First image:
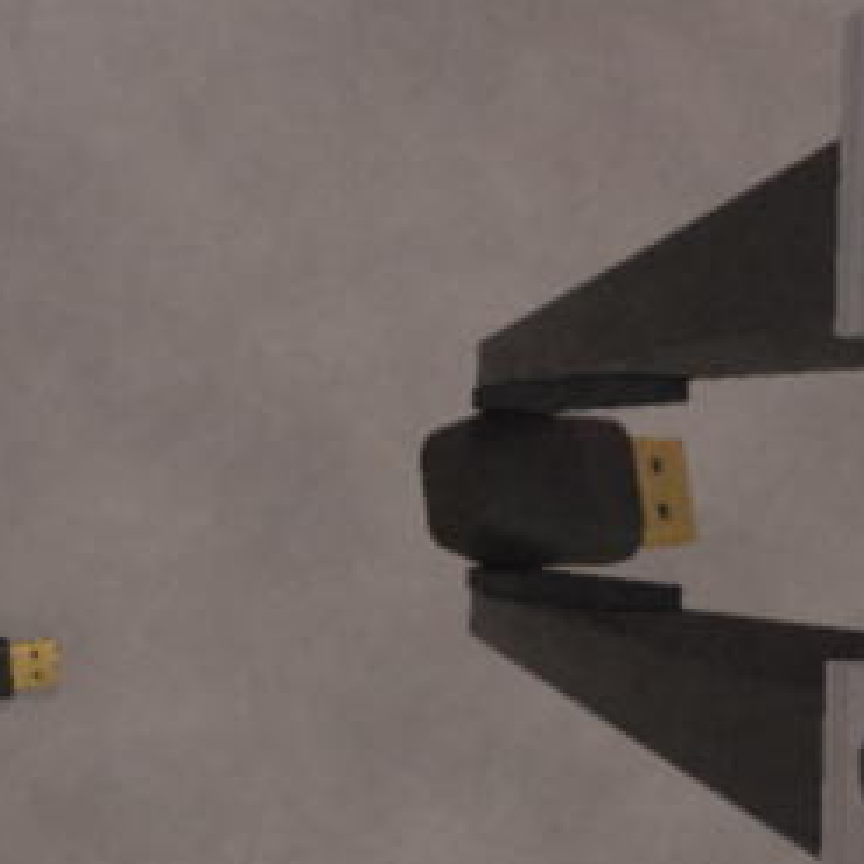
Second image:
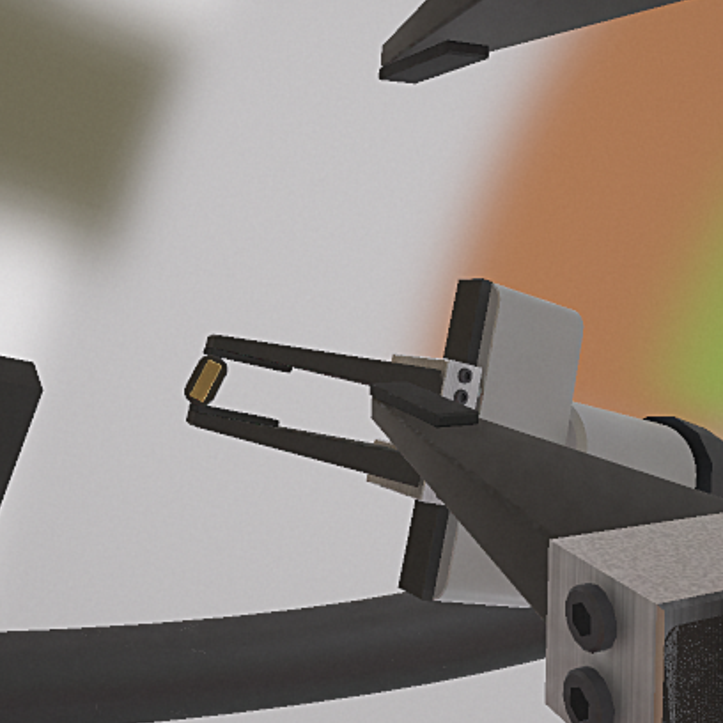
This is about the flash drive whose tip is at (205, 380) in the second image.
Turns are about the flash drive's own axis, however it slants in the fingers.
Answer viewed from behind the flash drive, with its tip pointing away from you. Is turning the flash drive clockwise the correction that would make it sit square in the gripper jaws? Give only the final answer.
Yes
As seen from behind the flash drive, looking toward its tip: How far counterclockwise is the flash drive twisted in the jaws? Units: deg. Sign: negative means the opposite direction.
+14
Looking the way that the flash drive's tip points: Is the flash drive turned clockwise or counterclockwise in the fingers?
Counterclockwise
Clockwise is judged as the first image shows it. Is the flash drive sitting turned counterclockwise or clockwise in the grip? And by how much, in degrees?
Counterclockwise, 14°
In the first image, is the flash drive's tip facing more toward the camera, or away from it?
Away
